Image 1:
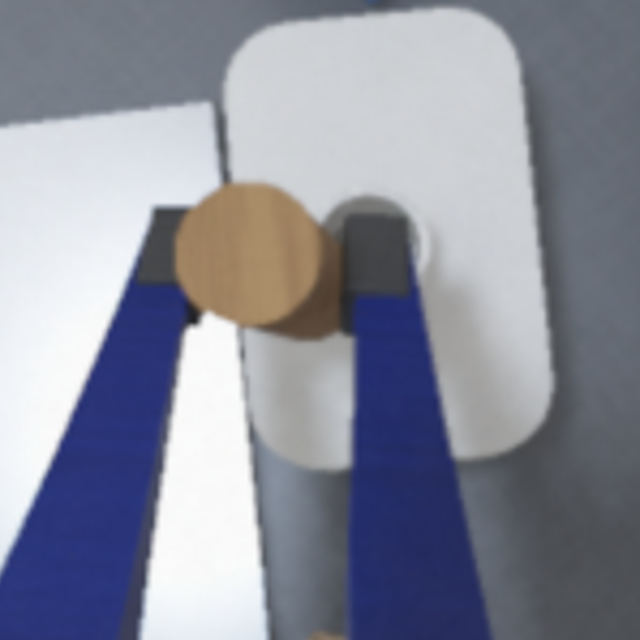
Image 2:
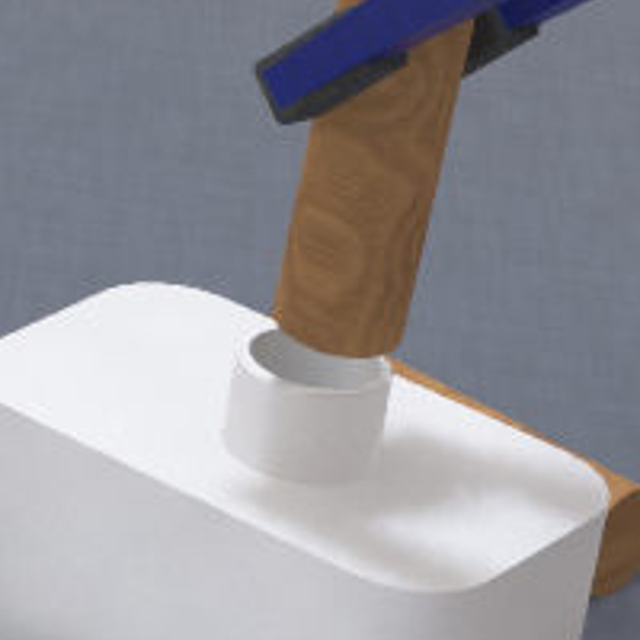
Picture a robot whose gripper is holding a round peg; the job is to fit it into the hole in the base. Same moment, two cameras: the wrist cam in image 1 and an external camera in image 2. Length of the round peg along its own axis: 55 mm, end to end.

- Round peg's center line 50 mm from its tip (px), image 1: [254, 257]
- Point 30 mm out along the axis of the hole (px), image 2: [359, 110]
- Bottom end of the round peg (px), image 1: [307, 288]
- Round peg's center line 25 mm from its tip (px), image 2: [381, 119]
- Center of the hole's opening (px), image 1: [368, 246]
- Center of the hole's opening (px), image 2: [315, 358]
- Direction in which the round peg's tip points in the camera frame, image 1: [0.11, 0.08, 0.99]
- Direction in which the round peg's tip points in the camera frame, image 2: [-0.12, 0.90, 0.42]

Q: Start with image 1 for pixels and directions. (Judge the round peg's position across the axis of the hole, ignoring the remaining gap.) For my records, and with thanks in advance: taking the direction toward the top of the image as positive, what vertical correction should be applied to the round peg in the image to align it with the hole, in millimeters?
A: +7.2 mm

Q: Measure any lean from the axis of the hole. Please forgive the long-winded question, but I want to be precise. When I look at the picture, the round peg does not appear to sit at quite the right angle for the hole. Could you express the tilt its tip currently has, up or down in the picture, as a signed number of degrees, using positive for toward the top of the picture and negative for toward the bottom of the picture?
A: +4°

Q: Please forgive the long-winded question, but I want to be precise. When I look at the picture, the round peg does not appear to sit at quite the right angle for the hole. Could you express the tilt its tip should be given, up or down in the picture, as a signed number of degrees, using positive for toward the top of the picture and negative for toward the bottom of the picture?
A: -4°

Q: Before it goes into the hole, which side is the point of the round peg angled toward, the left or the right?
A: It's angled toward the right.

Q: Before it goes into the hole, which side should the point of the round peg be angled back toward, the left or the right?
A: It should be angled back toward the left.
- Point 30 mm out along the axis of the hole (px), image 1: [364, 205]
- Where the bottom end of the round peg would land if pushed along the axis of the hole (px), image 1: [311, 298]
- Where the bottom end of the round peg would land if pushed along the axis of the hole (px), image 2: [323, 402]
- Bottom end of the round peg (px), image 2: [337, 322]
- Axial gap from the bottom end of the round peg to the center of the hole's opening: 9.7 mm

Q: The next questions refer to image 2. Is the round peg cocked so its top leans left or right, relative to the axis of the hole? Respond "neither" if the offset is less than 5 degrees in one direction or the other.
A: neither

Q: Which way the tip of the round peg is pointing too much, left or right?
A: It points too much to the left.
